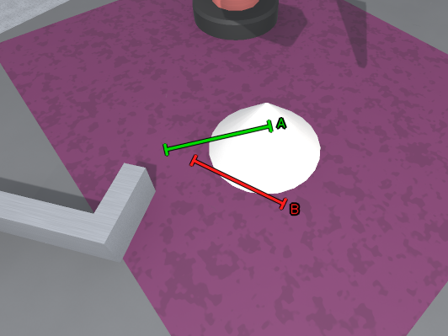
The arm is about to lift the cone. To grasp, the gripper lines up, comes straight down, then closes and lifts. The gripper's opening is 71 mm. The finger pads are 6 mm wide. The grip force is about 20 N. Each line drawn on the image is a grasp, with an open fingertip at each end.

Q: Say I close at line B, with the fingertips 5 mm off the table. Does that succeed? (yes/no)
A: no
